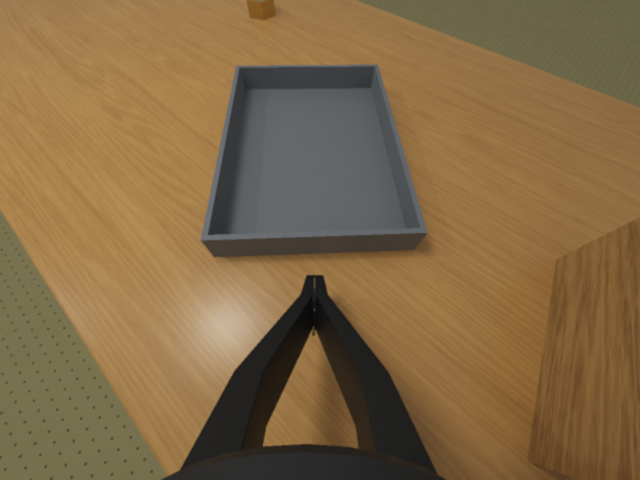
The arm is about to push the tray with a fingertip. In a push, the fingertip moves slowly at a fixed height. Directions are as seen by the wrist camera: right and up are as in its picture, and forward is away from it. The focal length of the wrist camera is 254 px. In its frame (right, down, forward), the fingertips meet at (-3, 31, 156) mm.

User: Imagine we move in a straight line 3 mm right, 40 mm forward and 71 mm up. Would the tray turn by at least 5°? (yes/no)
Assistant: no

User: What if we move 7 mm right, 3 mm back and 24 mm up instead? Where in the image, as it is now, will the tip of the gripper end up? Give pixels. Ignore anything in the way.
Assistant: (325, 252)

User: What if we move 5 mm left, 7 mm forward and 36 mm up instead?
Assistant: (306, 231)
